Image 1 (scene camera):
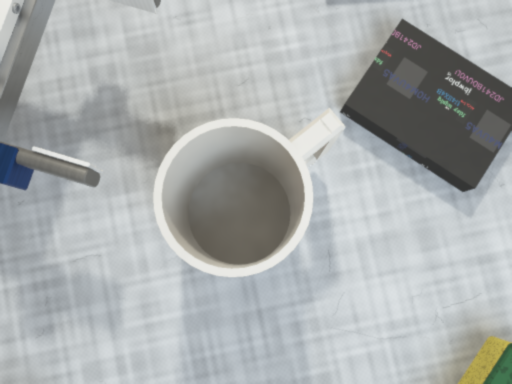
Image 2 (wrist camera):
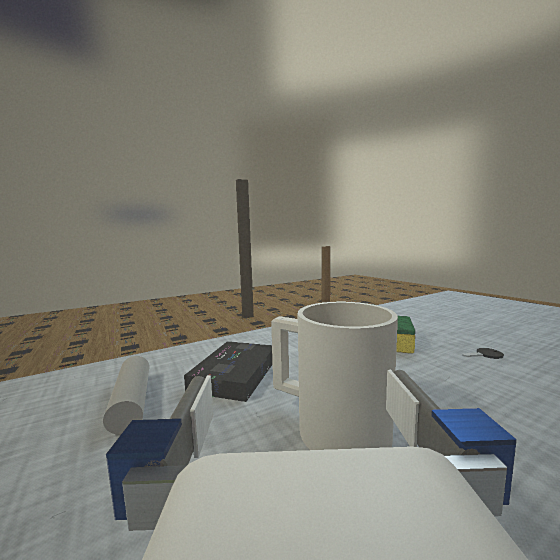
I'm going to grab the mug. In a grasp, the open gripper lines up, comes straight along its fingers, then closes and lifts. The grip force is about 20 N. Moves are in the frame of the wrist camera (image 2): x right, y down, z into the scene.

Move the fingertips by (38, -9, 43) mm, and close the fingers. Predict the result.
It slips out as the fingers close.
